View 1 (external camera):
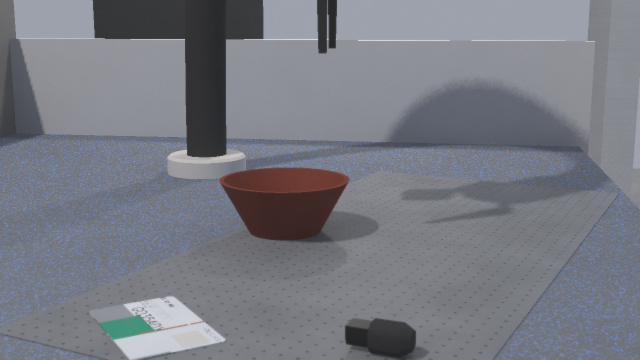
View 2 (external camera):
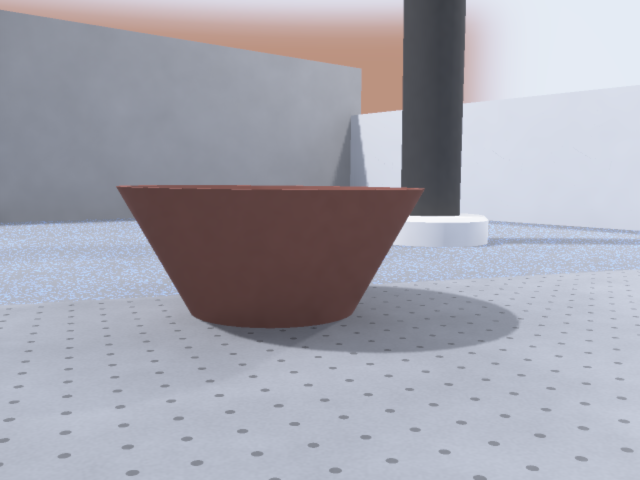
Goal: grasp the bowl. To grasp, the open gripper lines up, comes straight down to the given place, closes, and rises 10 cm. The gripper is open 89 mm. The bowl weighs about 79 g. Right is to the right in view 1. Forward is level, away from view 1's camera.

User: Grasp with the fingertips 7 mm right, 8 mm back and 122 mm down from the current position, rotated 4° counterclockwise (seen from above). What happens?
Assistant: It slips out as the fingers close.
